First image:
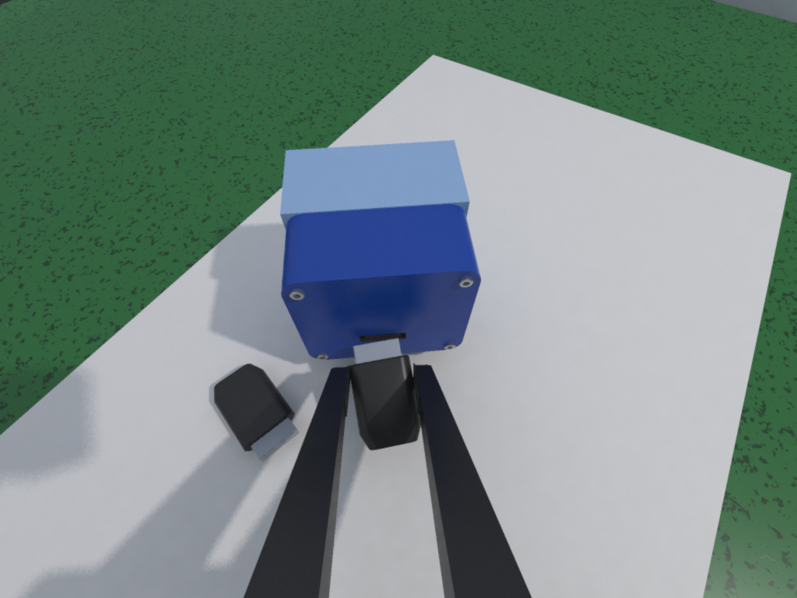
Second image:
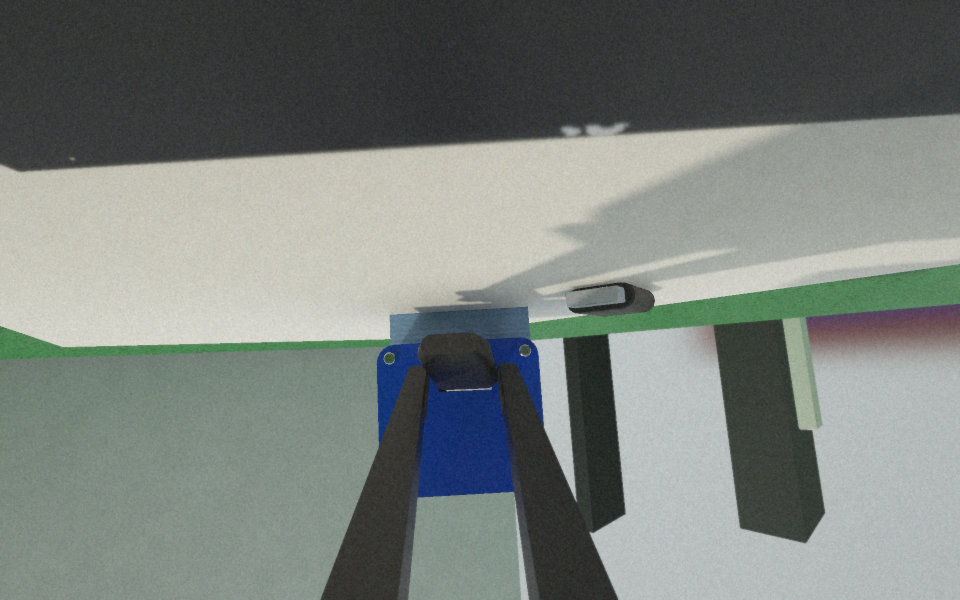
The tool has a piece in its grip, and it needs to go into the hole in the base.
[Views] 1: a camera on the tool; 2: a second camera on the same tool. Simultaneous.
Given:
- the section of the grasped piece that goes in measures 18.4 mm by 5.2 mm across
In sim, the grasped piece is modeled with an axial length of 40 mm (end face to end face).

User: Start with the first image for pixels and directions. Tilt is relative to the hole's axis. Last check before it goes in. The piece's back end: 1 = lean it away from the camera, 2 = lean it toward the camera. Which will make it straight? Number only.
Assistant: 2
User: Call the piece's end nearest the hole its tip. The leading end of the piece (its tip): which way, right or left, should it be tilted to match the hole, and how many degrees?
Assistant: Right, 6°
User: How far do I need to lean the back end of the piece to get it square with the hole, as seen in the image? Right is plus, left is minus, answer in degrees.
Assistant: -6°
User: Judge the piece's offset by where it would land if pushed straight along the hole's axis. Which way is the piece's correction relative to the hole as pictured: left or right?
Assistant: Right
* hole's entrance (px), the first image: x=382, y=337
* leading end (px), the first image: x=375, y=342
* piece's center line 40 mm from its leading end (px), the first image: x=393, y=443
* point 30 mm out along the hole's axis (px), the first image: x=388, y=410
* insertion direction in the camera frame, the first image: [-0.09, -0.85, 0.51]
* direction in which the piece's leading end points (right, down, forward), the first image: [-0.18, -0.97, 0.14]
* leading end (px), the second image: x=469, y=384
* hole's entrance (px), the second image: x=461, y=384
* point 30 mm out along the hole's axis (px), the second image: x=457, y=390
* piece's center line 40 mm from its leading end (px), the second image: x=450, y=344
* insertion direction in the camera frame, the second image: [0.01, 0.13, 0.99]
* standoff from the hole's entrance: 2.0 mm
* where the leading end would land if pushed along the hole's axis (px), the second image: x=469, y=383
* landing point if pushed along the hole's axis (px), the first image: x=375, y=337
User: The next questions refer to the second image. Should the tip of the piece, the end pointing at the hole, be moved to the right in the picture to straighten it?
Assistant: No
